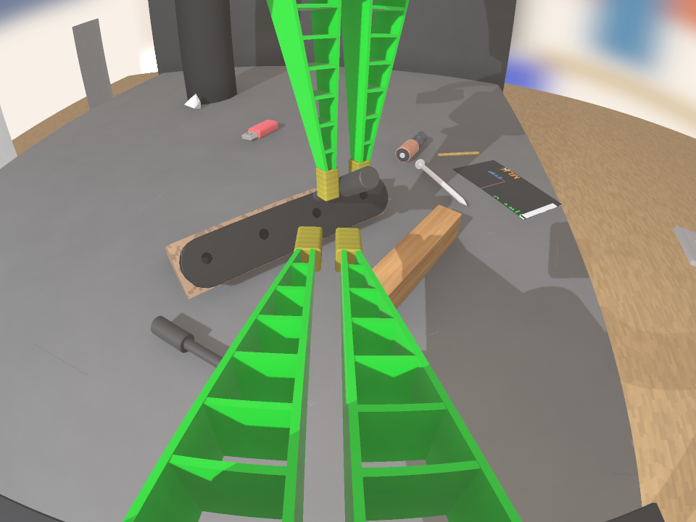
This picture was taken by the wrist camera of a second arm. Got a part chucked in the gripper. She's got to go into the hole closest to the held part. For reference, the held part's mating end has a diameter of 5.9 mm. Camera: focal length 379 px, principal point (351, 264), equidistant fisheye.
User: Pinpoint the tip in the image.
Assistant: (317, 195)
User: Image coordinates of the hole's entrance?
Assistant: (317, 212)
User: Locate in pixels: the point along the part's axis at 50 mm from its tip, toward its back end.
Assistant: (362, 180)
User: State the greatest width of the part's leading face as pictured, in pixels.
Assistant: 10 px
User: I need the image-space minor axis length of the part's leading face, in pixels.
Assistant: 9 px
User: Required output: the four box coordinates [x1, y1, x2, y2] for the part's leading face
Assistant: [312, 190, 322, 200]
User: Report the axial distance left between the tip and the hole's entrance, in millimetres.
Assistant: 7.8 mm
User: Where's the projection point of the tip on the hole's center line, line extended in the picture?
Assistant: (323, 211)
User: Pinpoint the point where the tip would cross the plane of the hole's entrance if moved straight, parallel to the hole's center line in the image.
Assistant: (311, 197)
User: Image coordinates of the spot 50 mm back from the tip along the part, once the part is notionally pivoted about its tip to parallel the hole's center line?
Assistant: (363, 181)
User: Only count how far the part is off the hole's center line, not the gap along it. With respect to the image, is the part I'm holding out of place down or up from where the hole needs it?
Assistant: up
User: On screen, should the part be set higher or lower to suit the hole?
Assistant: lower
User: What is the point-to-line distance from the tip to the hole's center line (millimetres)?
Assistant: 9.6 mm
